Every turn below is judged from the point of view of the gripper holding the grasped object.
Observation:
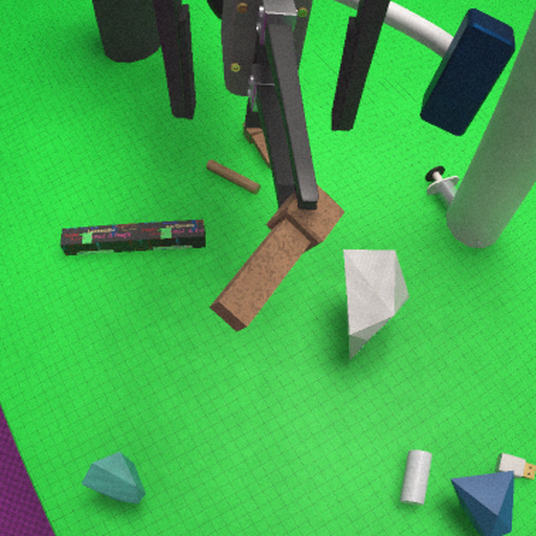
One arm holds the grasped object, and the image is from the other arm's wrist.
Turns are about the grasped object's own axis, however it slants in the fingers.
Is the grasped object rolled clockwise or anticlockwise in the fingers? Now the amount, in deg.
Anticlockwise, 24 degrees
